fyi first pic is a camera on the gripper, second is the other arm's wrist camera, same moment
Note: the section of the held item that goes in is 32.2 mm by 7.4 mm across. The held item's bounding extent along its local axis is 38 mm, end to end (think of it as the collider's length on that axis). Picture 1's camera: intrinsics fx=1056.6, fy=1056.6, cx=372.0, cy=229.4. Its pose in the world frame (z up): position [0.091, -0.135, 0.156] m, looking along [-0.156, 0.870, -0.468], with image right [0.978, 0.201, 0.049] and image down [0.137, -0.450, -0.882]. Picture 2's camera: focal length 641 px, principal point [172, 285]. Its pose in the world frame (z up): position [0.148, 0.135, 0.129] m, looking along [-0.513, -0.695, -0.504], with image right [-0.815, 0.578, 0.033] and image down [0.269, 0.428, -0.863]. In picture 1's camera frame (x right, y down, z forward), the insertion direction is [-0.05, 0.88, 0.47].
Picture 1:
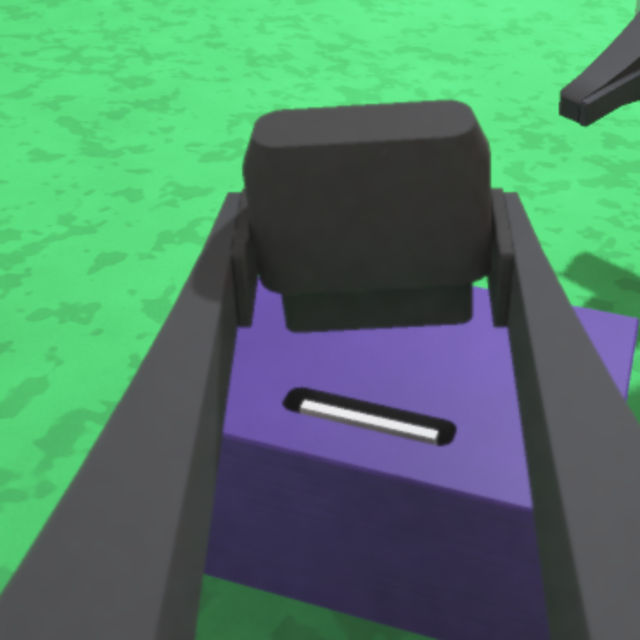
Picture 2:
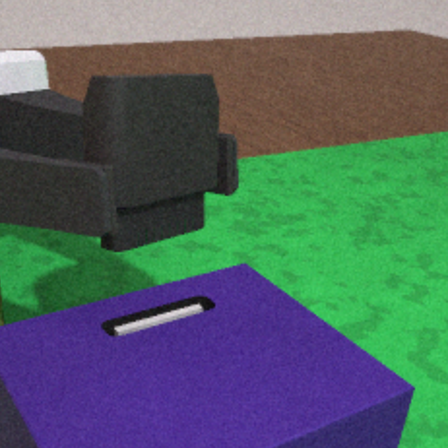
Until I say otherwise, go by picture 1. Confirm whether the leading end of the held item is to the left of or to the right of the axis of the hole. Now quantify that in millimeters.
Right, 0.8 mm
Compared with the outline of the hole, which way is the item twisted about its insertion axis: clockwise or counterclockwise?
It's twisted counterclockwise.
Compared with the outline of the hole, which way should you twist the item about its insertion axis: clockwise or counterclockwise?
Twist it clockwise.
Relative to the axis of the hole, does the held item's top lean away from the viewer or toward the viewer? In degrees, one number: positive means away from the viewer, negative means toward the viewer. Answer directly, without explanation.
-8
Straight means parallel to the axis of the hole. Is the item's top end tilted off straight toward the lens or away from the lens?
Toward the lens, 8 degrees.
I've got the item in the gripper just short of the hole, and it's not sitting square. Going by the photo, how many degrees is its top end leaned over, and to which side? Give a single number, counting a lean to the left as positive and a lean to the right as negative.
6°
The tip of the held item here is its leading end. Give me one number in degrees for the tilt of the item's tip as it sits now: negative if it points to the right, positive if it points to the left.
-6°
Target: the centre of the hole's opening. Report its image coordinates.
[368, 415]
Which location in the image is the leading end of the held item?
[379, 315]
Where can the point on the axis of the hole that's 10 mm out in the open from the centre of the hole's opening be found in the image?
[371, 370]
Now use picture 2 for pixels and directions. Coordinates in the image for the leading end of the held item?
[155, 236]
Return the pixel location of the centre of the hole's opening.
[159, 314]
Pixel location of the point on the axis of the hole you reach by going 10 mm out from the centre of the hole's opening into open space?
[160, 282]
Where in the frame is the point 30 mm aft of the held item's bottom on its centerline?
[155, 112]
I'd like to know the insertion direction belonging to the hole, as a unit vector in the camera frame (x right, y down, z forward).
[-0.03, 0.86, 0.50]
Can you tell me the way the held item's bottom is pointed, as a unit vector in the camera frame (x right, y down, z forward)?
[-0.01, 0.94, 0.34]
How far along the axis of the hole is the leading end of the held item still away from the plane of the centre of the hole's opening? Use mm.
22.7 mm
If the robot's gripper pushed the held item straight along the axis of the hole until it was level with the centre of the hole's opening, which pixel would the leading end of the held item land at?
[153, 313]
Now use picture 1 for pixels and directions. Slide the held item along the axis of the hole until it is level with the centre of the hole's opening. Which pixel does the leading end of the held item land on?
[372, 420]
